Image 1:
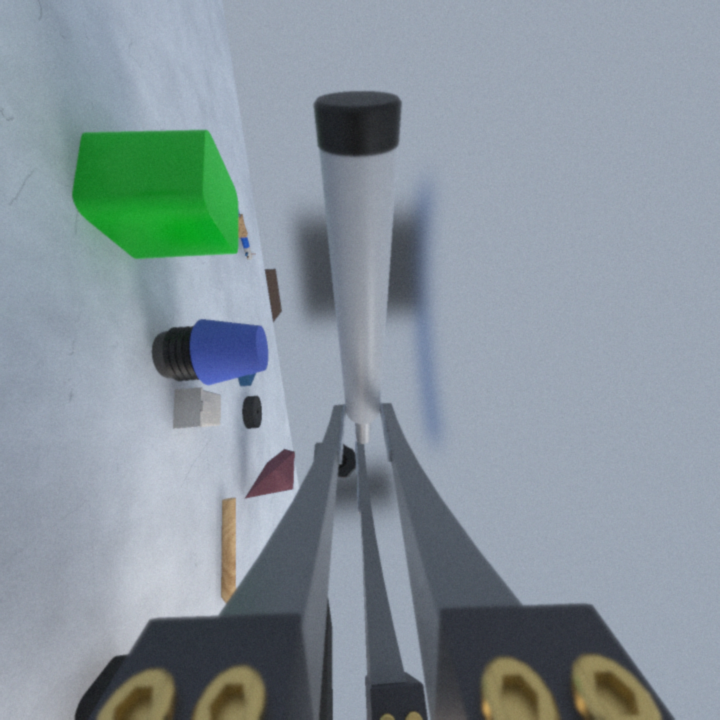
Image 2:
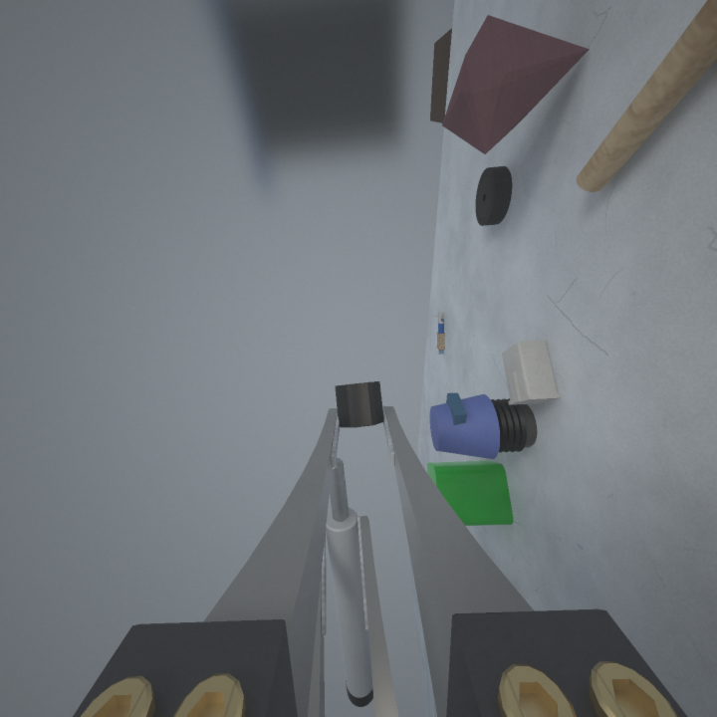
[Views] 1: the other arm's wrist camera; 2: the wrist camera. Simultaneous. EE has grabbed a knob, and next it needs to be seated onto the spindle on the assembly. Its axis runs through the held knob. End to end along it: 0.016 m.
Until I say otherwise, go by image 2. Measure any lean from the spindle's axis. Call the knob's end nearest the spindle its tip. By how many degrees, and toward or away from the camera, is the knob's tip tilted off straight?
18 degrees, toward the camera.

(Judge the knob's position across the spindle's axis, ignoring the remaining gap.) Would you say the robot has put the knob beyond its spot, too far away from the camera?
No

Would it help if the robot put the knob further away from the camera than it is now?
Yes

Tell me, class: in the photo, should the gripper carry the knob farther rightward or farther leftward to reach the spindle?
It should carry it farther leftward.

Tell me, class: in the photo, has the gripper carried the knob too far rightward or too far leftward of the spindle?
It has carried it too far rightward.
